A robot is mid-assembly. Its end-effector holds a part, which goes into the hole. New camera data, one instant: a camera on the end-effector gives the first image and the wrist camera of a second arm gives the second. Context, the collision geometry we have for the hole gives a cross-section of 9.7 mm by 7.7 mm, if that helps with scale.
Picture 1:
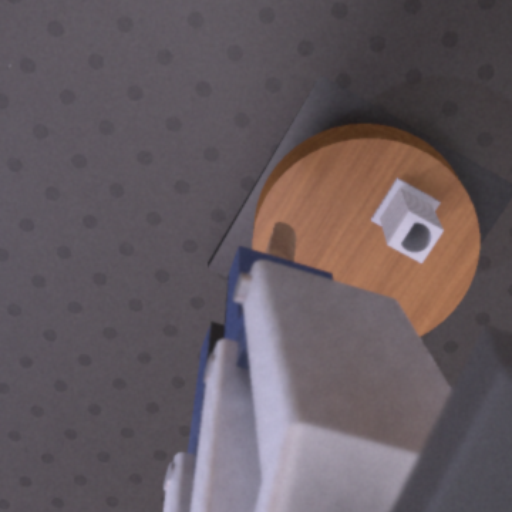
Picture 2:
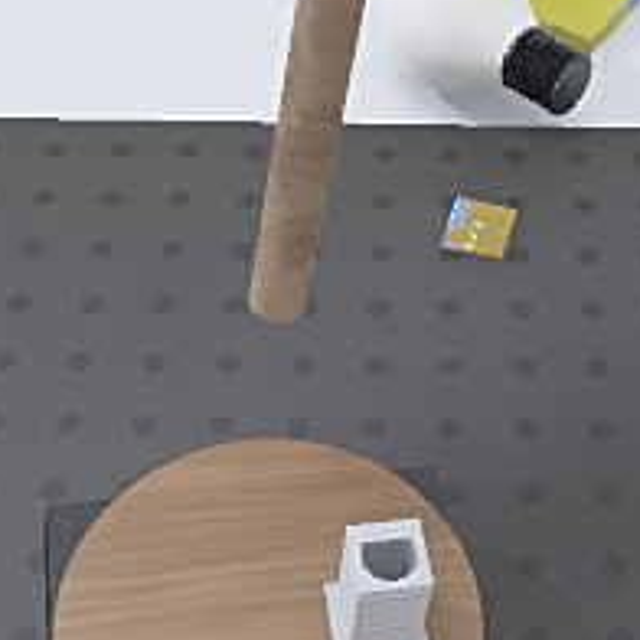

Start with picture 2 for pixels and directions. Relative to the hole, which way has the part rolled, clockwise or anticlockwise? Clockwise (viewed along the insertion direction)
Anticlockwise
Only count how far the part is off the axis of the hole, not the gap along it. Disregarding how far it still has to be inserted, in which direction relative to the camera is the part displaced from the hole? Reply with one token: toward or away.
away
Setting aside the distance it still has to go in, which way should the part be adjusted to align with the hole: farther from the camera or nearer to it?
Nearer
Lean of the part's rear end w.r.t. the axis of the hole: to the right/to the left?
Right
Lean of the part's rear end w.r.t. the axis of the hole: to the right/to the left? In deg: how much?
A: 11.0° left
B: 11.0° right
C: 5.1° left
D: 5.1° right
D
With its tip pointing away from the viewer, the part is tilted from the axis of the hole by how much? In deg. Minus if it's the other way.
-7.3
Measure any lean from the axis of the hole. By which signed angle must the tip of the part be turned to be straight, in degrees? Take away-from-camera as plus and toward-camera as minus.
+7.3°
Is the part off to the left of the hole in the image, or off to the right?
It's off to the left.
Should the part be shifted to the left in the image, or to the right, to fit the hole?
It should be shifted to the right.
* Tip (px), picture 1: [279, 238]
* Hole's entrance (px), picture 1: [415, 237]
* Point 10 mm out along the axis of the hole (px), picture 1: [420, 249]
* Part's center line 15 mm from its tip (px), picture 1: [277, 250]
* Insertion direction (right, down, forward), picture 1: [0.00, -0.33, 0.94]
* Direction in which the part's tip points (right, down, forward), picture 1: [0.03, -0.18, 0.98]
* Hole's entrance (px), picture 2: [389, 554]
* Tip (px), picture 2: [277, 303]
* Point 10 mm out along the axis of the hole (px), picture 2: [395, 524]
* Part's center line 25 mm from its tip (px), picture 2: [297, 187]
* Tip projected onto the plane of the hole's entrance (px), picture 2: [274, 372]
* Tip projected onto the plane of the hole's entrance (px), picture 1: [280, 215]
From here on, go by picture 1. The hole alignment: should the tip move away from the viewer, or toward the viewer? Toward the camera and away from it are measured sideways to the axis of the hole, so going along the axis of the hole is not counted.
Away
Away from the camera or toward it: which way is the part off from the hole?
toward
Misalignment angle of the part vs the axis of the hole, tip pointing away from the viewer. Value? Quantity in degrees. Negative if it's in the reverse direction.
8.9
